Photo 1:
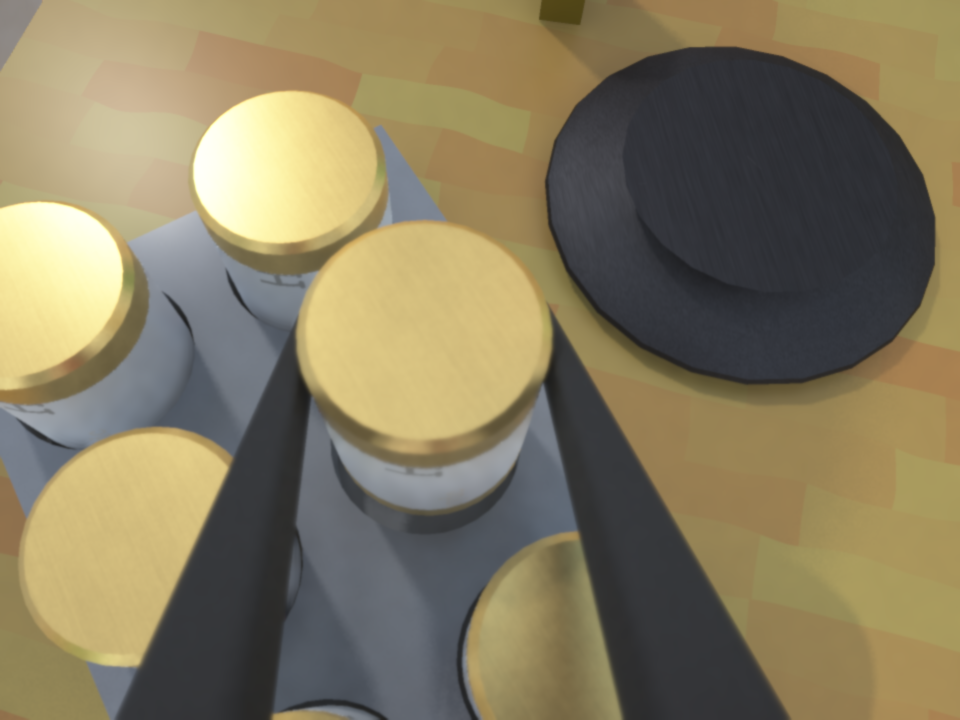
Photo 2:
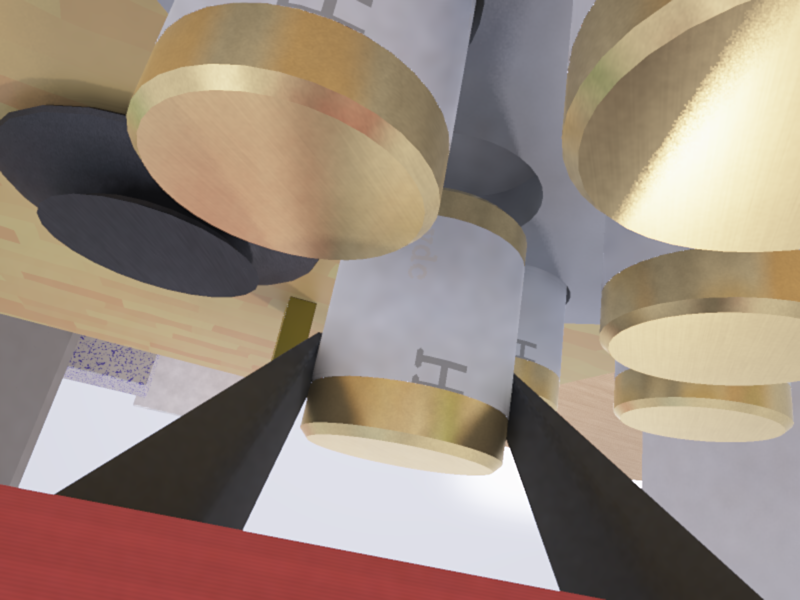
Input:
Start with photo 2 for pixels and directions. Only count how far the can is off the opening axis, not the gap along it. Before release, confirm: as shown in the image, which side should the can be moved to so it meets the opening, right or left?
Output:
Right
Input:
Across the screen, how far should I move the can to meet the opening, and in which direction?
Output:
1.2 mm to the right
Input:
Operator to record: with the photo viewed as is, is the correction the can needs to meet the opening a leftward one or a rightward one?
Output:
Rightward
